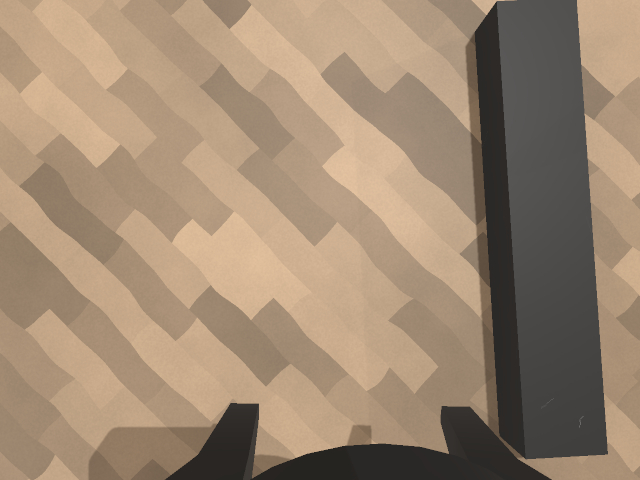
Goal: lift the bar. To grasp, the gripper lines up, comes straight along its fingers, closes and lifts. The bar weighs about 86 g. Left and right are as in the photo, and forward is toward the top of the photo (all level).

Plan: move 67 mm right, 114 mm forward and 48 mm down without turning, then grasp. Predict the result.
The fingers miss it, and close on air.

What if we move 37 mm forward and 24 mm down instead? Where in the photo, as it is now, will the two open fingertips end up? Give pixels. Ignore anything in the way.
(266, 244) and (419, 247)

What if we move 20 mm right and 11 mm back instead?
(348, 458) and (529, 461)
